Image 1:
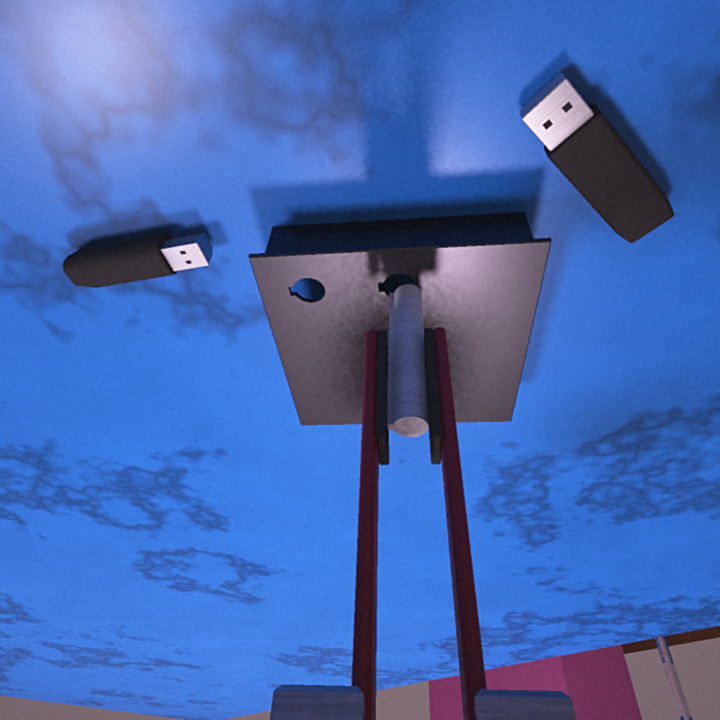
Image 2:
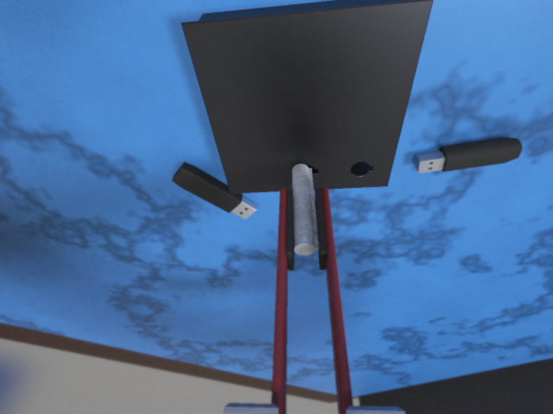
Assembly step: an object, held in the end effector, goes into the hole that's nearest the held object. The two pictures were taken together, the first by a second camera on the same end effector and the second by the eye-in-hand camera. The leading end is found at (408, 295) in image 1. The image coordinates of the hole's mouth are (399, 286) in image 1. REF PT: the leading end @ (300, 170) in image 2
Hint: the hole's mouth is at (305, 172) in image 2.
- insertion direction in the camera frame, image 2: [0.03, -0.74, 0.68]
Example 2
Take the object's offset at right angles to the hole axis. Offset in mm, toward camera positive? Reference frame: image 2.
2 mm
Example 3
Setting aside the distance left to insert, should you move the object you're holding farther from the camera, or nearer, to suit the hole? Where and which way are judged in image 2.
Farther
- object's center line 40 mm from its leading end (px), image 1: (410, 406)
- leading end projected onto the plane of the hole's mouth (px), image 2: (300, 168)
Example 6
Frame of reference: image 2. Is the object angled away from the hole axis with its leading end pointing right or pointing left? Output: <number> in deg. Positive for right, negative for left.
-1
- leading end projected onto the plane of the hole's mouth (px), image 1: (408, 292)
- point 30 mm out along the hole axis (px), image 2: (308, 219)
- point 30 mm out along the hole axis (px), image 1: (400, 364)
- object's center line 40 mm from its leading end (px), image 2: (304, 237)
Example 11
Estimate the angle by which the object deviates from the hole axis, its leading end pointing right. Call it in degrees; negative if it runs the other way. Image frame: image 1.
1
